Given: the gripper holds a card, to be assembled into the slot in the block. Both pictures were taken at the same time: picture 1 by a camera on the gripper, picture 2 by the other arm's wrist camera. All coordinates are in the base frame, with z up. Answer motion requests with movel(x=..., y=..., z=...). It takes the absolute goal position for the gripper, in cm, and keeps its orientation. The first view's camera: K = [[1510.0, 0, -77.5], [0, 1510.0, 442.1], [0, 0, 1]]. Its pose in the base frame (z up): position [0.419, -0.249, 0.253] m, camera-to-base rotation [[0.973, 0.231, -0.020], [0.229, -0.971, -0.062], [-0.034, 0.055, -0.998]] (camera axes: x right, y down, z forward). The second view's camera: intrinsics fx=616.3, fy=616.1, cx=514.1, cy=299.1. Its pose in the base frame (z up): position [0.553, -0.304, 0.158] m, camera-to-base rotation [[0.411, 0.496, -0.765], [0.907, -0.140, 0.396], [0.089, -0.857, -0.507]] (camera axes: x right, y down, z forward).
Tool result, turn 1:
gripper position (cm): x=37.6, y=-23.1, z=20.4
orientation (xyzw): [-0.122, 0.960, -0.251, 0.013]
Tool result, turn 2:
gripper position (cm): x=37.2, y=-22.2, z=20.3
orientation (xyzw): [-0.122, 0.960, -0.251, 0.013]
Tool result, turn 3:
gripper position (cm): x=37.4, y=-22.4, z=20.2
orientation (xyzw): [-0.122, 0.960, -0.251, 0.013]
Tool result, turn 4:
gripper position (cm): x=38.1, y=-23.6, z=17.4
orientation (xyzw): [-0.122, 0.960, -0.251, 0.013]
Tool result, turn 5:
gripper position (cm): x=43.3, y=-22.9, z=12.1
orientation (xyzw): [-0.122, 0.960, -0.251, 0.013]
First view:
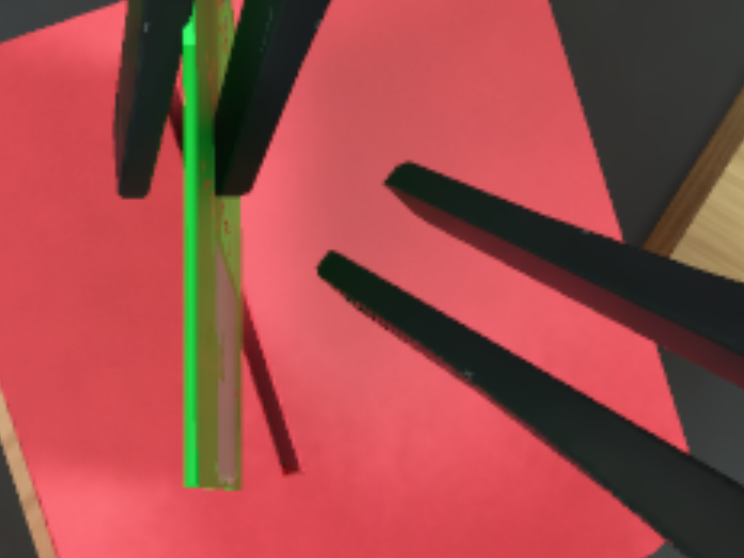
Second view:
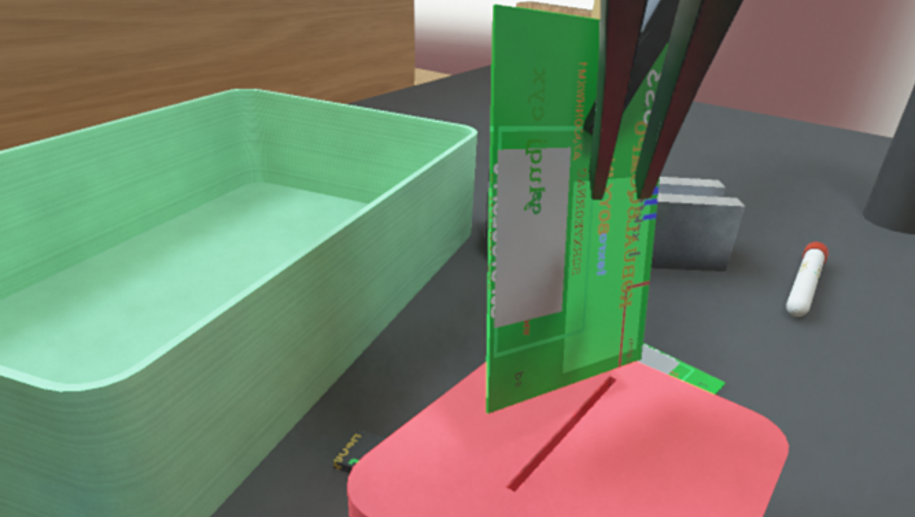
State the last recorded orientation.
[-0.122, 0.960, -0.251, 0.013]
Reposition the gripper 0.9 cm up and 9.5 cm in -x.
movel(x=33.8, y=-22.9, z=13.0)
